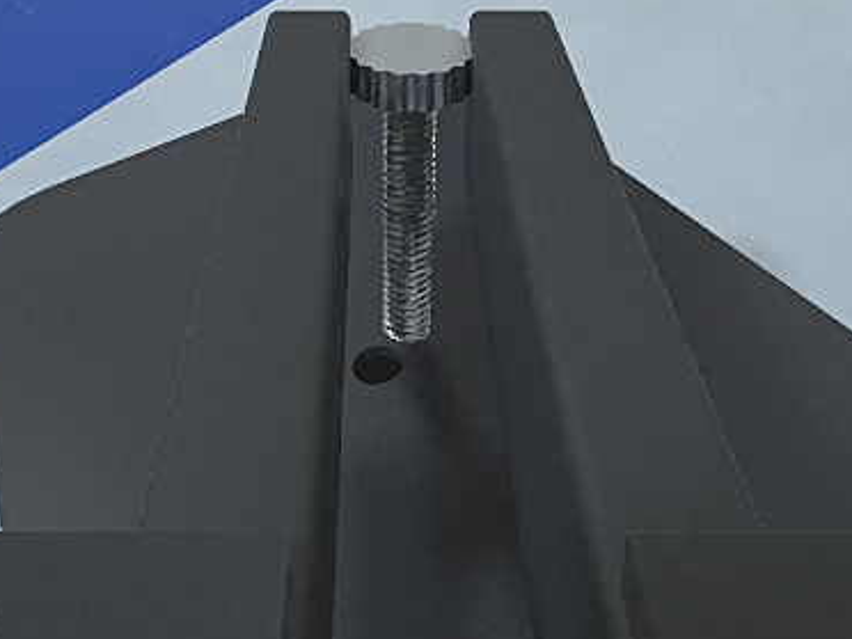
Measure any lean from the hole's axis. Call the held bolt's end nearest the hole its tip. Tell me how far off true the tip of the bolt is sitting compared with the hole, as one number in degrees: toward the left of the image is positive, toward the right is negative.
9.3°

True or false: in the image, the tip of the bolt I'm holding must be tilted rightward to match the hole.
True

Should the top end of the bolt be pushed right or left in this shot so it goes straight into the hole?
Left.

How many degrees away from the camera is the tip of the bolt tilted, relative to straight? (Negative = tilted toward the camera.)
-2.6°

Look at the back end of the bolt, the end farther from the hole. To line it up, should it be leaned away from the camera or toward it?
Toward it

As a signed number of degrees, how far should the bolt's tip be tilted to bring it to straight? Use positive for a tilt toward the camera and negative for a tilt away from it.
-2.6°

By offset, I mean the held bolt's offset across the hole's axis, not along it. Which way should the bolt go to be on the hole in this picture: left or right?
left

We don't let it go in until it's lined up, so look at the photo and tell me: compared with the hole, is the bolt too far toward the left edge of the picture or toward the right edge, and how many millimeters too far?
Toward the right edge, 4.4 mm

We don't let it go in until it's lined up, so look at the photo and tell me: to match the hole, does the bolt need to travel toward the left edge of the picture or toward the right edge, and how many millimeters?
Toward the left edge, 4.4 mm

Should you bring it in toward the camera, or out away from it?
In toward the camera

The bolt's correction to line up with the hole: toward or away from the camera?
Toward
